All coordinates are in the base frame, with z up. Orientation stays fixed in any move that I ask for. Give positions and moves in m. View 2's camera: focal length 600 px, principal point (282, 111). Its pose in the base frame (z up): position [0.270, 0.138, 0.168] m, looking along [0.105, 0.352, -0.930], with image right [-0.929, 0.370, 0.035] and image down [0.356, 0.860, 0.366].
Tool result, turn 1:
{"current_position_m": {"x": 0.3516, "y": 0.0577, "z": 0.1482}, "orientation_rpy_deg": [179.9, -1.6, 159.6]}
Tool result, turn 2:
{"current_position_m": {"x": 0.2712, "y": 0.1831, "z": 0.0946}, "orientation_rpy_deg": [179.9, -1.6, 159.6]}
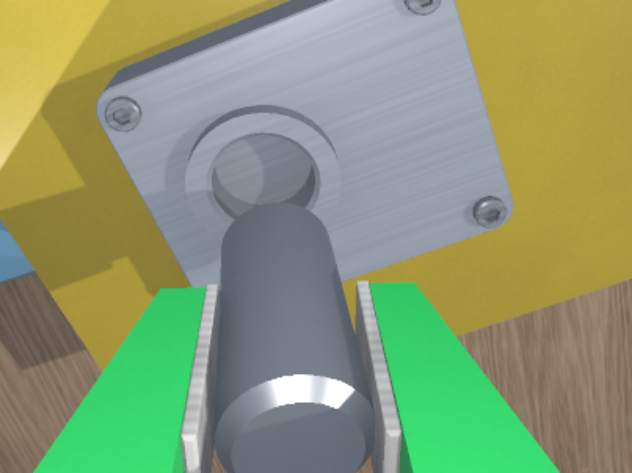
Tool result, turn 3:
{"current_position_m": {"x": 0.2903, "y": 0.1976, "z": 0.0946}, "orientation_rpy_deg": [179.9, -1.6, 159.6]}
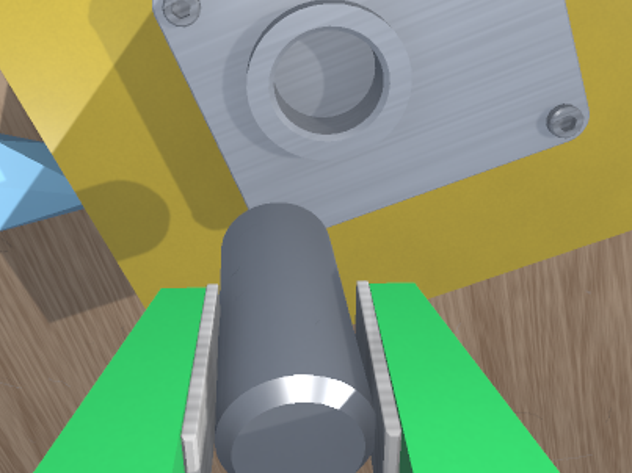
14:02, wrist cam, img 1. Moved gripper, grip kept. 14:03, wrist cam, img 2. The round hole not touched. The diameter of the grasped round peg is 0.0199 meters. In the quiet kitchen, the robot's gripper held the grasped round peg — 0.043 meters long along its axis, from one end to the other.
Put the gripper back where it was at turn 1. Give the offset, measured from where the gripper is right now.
{"x": 0.0613, "y": -0.1399, "z": 0.0536}
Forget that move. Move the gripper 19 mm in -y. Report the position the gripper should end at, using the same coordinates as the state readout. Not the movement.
{"x": 0.2903, "y": 0.1786, "z": 0.0946}
